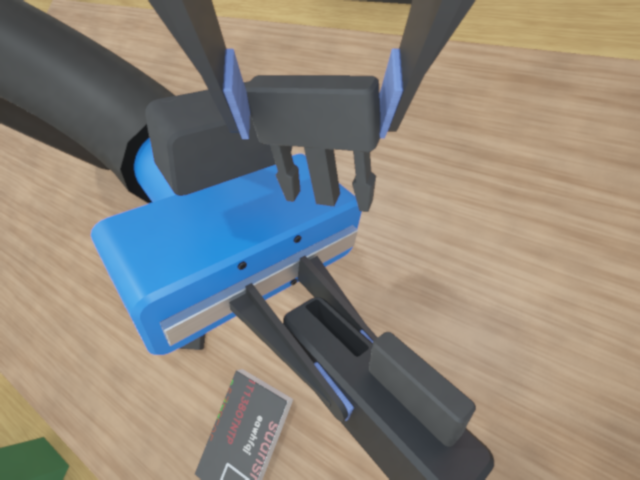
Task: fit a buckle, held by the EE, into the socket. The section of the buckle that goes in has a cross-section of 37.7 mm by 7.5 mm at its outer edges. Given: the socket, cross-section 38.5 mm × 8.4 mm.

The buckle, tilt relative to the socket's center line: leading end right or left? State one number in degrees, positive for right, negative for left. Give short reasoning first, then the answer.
Leading end at [328, 200]
30 mm back along its center line: [316, 130]
If it were straight, that would be at [330, 123]
The difference has a component of 13.3 px left
At about 3.01 px/mm, that's 13.3 / 3.01 = 4.4 mm
Its back end leans asin(4.4 / 30) = 8° that way, so its leading end points right
Final answer: 8

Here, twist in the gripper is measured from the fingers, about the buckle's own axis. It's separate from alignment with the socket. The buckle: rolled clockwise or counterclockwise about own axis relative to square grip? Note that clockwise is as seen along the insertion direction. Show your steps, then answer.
Across its leading end, its midline runs from [289, 194] to [371, 205]
Square in the fingers, that would run from [285, 205] to [372, 194]
So it's rolled about 22° clockwise
Final answer: Clockwise

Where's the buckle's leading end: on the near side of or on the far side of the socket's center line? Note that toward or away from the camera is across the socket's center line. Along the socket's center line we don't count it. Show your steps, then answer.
Leading end at [328, 200], socket at [335, 325]
Gap along the axis ≈ 65.2 mm
Pushed straight in, it lands at [326, 311]
Its miss has a component of 14.2 px to the far side
Scale that way ≈ 1.62 px/mm
Offset = 14.2 / 1.62 = 8.8 mm
Final answer: Far side

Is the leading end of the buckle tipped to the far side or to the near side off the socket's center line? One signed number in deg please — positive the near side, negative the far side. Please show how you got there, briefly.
Leading end at [328, 200]
30 mm back along its center line: [316, 130]
If it were straight, that would be at [330, 123]
The difference has a component of 5.3 px to the near side
At about 1.14 px/mm, that's 5.3 / 1.14 = 4.6 mm
Its back end leans asin(4.6 / 30) = 9° that way, so its leading end points to the far side
Final answer: -9

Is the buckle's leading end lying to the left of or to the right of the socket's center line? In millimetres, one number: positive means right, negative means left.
-4.7

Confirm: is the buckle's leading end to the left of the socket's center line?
Yes

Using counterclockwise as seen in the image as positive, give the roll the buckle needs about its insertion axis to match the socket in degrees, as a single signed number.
-29

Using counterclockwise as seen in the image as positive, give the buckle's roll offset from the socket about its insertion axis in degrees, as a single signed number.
29

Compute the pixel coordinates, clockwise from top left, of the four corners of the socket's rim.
[304, 306], [316, 298], [370, 347], [357, 358]

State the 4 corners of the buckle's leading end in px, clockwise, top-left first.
[292, 188], [373, 199], [368, 212], [285, 200]

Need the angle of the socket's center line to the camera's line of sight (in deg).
38

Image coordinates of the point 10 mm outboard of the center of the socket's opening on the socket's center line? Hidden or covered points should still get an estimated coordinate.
[336, 312]
